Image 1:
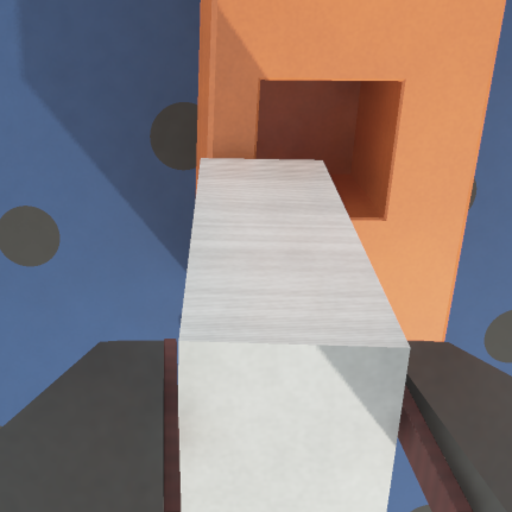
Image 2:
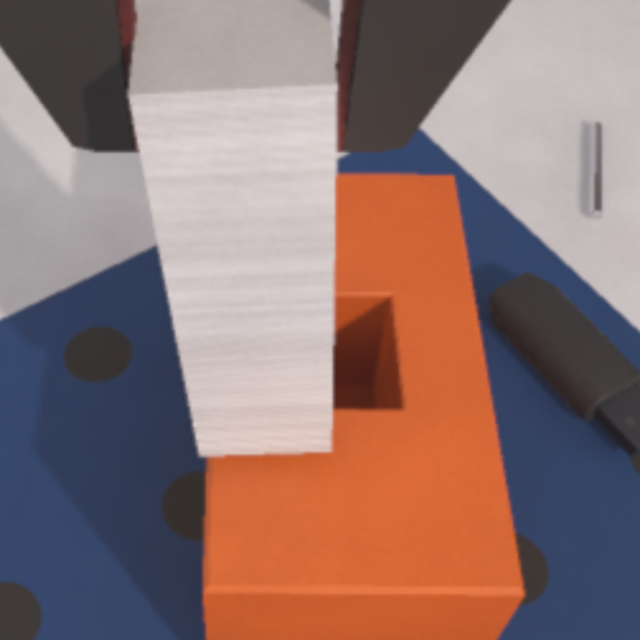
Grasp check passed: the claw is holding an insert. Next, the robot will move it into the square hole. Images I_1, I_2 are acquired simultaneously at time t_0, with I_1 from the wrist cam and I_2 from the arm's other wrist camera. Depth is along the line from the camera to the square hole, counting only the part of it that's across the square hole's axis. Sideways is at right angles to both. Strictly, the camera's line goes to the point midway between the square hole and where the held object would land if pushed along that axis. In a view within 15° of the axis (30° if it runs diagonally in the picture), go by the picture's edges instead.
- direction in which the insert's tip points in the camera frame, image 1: [0.07, -0.43, 0.90]
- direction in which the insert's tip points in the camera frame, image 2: [0.07, 0.61, 0.79]
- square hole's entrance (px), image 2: (328, 348)
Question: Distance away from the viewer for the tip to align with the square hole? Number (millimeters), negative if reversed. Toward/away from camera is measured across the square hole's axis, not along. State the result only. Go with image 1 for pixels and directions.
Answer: -4.4
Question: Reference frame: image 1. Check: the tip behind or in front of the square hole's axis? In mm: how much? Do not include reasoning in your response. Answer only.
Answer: behind, 4.4 mm
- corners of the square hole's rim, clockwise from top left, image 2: (258, 293), (391, 294), (403, 408), (259, 407)
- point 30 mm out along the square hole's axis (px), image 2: (342, 238)
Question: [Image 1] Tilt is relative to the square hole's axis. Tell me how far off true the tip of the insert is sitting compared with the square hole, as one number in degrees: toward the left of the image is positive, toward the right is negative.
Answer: -3°
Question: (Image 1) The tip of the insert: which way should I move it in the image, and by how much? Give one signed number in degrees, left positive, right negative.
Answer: 3°
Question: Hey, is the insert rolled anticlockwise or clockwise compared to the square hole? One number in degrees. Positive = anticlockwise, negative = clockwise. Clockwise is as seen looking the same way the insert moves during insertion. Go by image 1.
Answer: 0
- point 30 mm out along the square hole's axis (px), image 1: (361, 201)
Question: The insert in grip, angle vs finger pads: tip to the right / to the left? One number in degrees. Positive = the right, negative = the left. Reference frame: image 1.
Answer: 4
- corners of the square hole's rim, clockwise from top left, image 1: (260, 80), (403, 81), (384, 218), (252, 217)
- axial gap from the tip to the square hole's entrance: 2.2 mm
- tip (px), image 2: (264, 397)
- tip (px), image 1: (258, 217)
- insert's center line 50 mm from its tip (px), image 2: (246, 190)
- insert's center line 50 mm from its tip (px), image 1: (272, 333)
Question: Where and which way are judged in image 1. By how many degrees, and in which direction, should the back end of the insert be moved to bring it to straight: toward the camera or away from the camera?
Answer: 3°, away from the camera
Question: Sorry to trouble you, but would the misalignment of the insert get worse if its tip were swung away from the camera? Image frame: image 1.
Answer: Yes
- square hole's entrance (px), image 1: (325, 151)
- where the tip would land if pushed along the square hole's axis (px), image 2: (264, 404)
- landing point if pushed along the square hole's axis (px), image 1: (257, 214)
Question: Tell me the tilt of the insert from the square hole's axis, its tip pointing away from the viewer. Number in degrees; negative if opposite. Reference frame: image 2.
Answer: -1
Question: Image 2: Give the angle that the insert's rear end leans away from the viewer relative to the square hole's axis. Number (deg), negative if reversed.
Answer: 1
